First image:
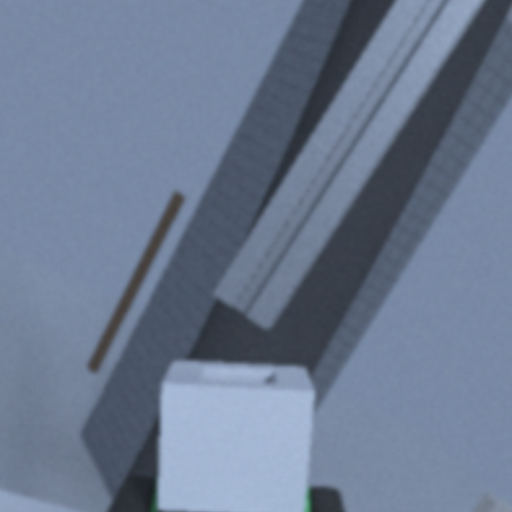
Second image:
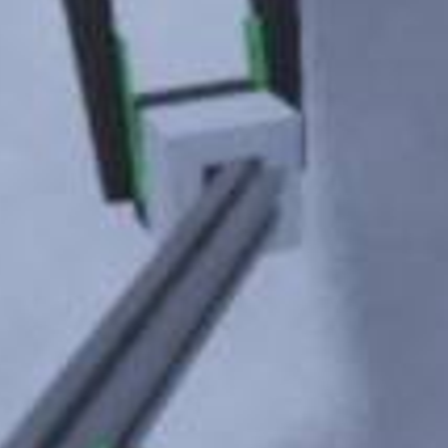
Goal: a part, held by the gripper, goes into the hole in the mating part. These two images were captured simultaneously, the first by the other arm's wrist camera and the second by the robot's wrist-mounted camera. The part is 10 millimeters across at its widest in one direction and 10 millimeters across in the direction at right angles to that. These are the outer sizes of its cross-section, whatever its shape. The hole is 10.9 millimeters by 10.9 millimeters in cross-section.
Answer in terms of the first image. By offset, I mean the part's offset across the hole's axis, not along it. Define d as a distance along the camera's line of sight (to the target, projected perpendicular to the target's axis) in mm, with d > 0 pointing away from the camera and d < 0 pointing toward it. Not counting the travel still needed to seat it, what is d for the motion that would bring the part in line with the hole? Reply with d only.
3

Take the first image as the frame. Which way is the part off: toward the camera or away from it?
Toward the camera, 3 mm.

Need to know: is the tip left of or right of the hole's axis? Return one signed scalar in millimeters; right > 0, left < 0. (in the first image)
0

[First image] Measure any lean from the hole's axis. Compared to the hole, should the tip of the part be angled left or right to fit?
Right.

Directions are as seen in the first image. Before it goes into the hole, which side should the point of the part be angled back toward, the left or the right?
It should be angled back toward the right.

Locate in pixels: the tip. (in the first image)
[243, 311]

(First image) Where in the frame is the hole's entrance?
[238, 374]

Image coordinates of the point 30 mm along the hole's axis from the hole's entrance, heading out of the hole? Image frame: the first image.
[249, 187]

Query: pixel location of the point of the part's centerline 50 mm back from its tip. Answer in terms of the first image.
[428, 20]

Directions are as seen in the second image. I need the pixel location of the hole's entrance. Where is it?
[236, 193]

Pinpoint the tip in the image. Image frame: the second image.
[253, 193]

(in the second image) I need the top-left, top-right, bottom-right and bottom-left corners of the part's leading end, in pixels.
[227, 161], [286, 169], [279, 226], [222, 217]

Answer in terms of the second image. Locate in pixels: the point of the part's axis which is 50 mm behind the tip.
[172, 309]

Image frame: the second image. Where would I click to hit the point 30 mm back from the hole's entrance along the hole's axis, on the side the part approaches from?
[289, 245]

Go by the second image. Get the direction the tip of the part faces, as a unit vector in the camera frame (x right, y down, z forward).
[0.38, -0.49, 0.78]

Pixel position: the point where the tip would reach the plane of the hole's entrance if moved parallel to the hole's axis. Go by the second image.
[235, 177]

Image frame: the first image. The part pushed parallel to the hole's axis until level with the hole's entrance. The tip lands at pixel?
[239, 377]

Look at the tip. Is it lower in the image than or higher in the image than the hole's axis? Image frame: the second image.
higher

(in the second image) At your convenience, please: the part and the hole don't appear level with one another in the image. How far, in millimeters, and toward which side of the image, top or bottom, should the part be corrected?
Toward the bottom, 3 mm
